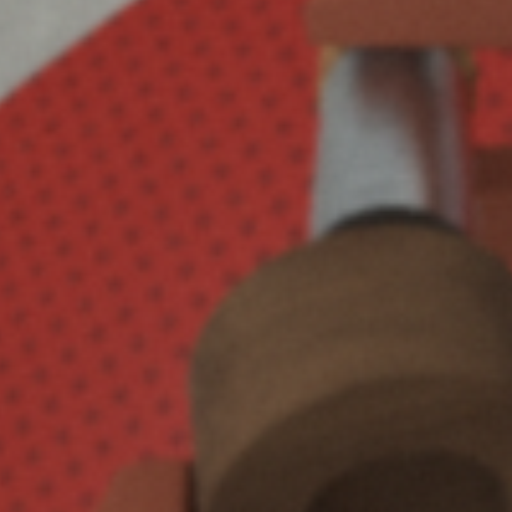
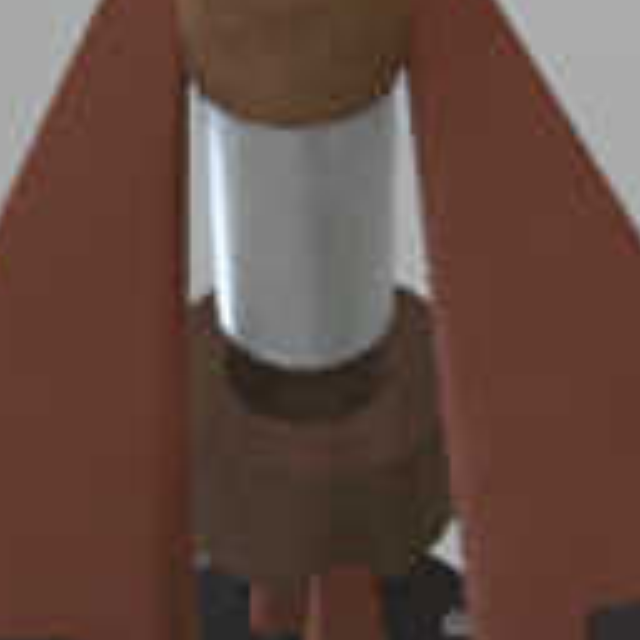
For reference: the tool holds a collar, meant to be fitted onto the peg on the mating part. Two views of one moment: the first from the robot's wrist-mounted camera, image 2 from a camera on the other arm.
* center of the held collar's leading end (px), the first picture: (370, 374)
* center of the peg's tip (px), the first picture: (393, 276)
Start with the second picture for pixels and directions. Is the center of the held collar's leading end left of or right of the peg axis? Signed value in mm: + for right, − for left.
0
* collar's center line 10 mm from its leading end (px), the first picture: (388, 452)
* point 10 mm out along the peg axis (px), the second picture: (308, 357)
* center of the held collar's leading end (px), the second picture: (308, 364)
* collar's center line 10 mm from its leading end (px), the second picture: (312, 428)
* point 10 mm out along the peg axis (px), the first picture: (392, 344)
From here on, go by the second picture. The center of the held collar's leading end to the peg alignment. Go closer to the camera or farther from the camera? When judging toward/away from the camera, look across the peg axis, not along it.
closer
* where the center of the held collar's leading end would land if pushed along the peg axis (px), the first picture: (373, 277)
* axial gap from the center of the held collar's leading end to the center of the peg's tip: 14 mm
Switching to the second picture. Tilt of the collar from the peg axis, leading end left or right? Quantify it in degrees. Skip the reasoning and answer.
0°
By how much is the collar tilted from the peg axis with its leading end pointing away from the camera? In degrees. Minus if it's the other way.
10
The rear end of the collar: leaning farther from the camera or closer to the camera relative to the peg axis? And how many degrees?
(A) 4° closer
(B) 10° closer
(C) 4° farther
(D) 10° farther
B
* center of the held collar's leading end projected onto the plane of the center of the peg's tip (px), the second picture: (304, 282)
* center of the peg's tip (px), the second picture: (305, 297)
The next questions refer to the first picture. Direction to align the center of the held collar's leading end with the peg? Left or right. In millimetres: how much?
2 mm right
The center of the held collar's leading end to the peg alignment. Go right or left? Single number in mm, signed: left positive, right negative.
-2
